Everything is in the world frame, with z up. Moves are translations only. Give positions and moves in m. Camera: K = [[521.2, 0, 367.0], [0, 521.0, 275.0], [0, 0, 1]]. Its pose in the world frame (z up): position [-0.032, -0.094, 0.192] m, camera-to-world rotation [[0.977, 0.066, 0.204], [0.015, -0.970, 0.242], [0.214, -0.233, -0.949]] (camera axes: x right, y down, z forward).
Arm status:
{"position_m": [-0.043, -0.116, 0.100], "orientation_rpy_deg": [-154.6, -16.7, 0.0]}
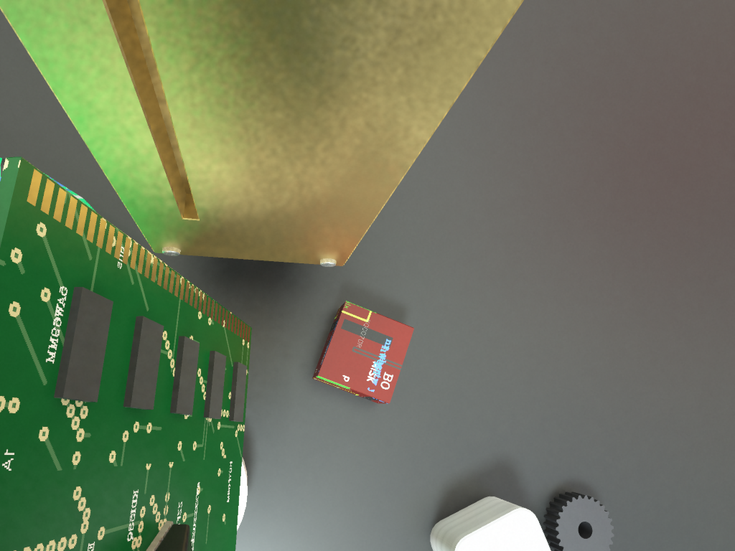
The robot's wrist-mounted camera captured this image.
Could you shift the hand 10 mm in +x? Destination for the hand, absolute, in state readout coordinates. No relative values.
[-0.033, -0.116, 0.100]
